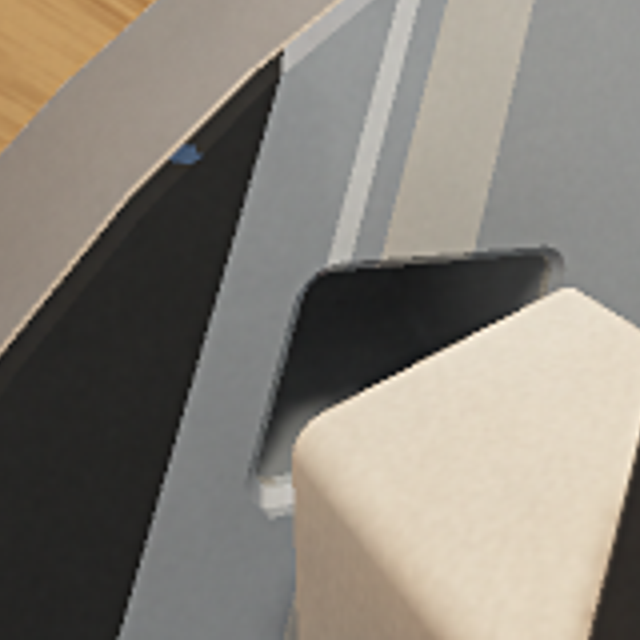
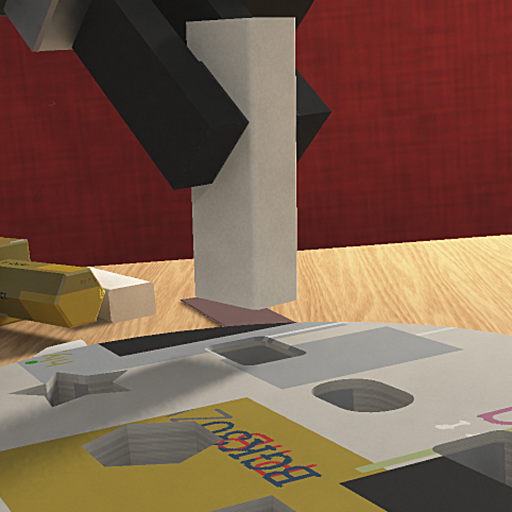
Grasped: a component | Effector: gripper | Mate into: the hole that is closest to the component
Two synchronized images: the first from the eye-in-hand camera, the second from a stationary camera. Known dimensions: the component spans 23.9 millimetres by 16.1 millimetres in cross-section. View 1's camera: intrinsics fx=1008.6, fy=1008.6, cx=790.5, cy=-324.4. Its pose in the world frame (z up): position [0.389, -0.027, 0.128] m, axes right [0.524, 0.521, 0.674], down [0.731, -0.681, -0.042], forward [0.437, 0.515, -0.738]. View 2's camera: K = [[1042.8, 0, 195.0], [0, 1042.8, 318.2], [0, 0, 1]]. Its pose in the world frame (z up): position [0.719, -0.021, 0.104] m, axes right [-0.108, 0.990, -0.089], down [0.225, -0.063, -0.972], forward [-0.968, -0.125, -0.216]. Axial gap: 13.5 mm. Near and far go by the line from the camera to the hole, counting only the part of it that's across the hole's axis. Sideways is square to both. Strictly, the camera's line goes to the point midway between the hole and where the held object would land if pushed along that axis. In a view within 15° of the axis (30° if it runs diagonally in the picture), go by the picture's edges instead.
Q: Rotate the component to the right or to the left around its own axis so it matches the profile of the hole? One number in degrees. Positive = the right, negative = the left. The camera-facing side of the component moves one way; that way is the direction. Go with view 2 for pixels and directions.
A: -18
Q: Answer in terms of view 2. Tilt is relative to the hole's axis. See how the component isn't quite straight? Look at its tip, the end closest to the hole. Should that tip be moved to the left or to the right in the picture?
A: Right
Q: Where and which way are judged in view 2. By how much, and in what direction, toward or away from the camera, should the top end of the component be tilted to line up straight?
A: 2° away from the camera
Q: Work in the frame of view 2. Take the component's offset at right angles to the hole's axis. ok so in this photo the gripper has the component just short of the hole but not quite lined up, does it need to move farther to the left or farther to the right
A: farther to the right
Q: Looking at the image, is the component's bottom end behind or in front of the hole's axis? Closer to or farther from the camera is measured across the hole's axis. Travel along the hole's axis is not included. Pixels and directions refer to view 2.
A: behind
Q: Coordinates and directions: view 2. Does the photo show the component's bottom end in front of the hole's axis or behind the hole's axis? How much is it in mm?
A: behind, 2.7 mm
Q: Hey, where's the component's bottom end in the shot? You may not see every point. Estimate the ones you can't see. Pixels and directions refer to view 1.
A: (456, 451)
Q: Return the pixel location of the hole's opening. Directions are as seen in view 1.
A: (423, 364)
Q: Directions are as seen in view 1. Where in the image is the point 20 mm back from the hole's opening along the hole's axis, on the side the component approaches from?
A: (530, 487)
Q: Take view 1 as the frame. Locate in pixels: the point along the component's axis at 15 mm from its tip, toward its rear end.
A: (563, 555)
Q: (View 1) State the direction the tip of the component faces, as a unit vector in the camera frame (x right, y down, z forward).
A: [-0.72, 0.06, 0.69]
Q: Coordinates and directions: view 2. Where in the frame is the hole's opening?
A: (255, 350)
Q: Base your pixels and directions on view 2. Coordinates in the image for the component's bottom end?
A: (245, 297)
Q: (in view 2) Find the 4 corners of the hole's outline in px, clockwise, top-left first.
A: (207, 346), (261, 336), (305, 353), (247, 365)
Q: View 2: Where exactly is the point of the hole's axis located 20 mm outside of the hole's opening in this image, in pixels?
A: (249, 274)
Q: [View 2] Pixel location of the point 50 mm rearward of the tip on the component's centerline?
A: (241, 101)
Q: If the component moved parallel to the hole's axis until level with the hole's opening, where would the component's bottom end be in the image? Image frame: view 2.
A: (249, 347)
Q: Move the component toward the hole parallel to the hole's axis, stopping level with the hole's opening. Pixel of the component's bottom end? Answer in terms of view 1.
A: (390, 370)
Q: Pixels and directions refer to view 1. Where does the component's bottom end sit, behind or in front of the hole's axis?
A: in front
